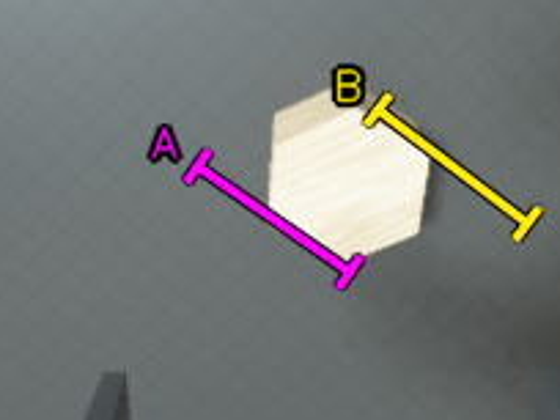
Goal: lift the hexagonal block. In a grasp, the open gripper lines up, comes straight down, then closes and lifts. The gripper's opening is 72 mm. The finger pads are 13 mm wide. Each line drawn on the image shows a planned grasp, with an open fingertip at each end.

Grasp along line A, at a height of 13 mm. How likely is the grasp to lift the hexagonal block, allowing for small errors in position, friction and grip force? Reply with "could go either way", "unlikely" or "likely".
unlikely
